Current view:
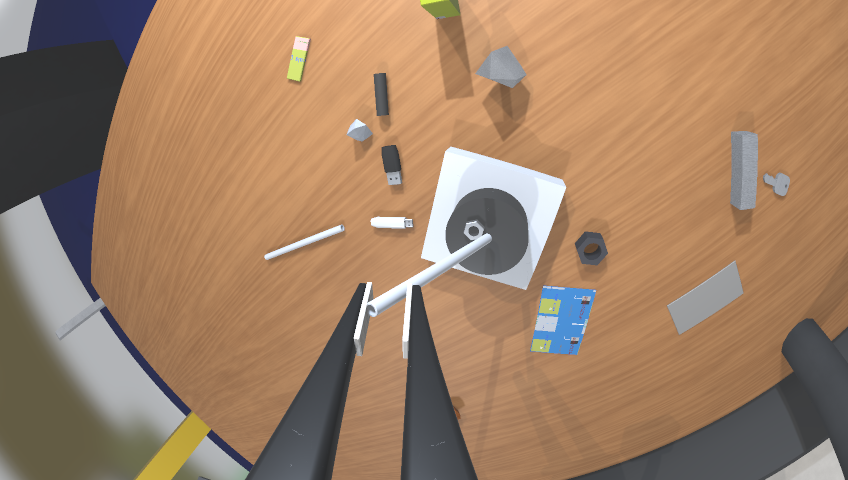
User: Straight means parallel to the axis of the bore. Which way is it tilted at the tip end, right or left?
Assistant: right

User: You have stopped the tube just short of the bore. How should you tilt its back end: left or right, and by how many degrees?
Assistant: Right, 20°

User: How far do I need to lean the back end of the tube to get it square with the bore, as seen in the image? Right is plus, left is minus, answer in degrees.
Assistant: 20°

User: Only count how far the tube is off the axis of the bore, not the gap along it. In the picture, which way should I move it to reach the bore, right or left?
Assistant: left

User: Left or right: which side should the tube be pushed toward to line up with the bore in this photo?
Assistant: left

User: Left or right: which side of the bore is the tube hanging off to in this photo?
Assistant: right

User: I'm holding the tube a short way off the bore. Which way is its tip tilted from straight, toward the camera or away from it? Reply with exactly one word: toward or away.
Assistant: away

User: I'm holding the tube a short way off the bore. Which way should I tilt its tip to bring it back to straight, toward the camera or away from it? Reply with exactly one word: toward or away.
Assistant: toward

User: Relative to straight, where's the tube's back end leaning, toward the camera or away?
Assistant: It's leaning toward the camera.
